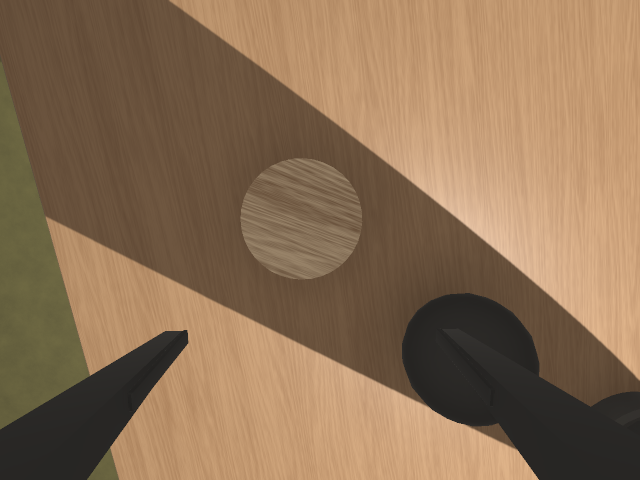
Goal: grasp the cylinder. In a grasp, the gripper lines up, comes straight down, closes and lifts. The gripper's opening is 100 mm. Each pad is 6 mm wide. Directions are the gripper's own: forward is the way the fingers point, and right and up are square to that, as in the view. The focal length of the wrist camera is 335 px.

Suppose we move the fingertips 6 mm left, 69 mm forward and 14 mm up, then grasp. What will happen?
It slips out as the fingers close.
